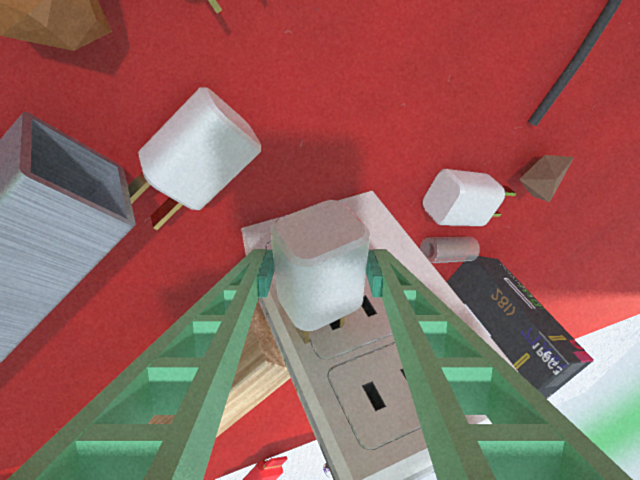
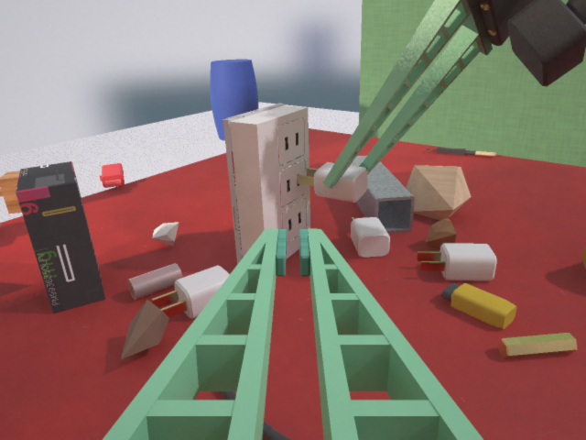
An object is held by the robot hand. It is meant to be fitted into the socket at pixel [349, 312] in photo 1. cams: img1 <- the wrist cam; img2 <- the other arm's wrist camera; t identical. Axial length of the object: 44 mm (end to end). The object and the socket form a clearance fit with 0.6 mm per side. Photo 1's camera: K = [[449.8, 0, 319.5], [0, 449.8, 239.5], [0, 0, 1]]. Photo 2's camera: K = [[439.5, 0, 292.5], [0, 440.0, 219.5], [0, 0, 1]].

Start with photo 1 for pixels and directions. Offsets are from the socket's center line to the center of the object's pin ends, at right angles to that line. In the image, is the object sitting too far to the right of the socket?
No
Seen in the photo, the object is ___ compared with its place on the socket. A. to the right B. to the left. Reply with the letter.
B
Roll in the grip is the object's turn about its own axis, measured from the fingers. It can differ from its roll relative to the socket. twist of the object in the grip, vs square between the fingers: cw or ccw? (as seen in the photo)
ccw
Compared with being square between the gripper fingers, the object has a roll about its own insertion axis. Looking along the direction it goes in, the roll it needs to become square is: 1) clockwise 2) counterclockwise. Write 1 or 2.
1
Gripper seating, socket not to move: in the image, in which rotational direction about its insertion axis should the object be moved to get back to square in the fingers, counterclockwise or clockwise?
Clockwise
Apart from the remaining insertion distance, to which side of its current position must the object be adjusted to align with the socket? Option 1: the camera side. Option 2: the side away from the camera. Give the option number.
2
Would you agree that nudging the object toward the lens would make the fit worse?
Yes
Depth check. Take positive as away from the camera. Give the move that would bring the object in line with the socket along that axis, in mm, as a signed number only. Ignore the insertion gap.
+6.7
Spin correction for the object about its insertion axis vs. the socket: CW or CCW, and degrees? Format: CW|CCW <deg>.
CW 6
